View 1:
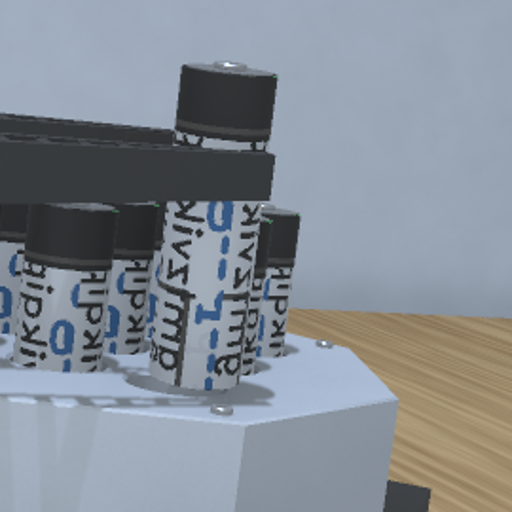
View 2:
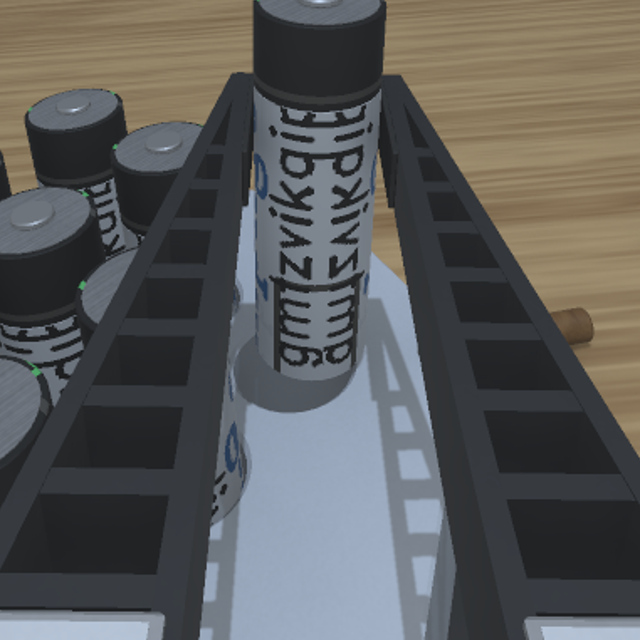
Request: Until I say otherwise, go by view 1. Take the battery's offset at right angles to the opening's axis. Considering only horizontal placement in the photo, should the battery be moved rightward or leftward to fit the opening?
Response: It should be moved leftward.
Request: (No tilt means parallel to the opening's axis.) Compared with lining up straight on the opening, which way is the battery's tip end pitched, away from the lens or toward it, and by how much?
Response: Away from the lens, 5°
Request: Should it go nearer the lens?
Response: No
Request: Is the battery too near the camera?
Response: Yes
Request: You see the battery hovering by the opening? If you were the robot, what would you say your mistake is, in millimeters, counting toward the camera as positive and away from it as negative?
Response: +2 mm
